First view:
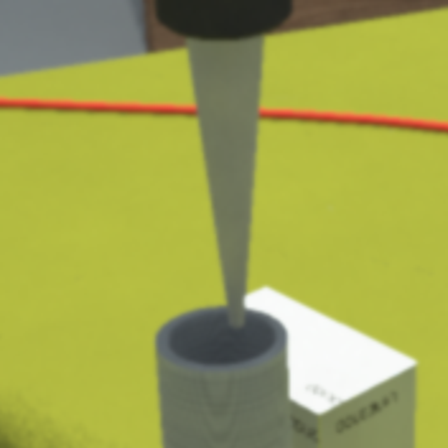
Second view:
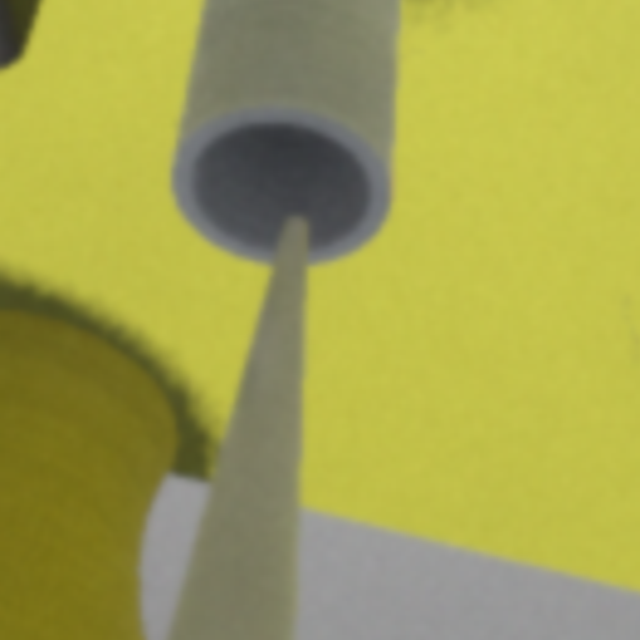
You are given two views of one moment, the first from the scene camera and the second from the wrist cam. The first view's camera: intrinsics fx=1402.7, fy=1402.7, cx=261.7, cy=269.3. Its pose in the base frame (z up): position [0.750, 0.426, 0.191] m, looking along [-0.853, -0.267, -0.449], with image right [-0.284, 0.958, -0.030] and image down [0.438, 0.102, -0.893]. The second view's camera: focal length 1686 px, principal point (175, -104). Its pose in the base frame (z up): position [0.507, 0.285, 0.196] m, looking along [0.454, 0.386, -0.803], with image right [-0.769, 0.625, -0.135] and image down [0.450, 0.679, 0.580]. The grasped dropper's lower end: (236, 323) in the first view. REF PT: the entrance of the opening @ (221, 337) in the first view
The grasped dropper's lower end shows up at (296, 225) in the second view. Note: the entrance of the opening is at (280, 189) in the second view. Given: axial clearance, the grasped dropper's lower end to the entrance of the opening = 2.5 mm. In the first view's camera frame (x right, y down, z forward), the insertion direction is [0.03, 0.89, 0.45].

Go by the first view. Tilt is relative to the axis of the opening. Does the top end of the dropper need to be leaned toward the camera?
No

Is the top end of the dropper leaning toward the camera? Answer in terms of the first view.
Yes

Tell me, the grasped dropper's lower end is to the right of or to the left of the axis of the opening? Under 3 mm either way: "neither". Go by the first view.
neither

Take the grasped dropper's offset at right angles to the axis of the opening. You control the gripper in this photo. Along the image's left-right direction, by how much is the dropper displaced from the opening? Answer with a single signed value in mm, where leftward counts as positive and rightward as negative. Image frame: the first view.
-2.3 mm

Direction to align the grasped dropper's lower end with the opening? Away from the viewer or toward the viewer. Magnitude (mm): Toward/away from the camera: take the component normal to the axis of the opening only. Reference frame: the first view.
0.5 mm away

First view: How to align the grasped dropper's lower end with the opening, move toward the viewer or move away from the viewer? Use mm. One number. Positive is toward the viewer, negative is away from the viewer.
-0.5
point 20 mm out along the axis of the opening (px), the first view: (215, 213)
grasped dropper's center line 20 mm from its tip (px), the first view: (232, 203)
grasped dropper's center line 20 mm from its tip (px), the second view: (266, 422)
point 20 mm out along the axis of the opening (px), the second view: (259, 371)
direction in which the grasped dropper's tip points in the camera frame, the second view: [0.18, -0.63, 0.76]
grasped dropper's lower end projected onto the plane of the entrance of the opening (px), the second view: (298, 204)
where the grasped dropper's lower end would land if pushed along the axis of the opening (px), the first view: (237, 338)
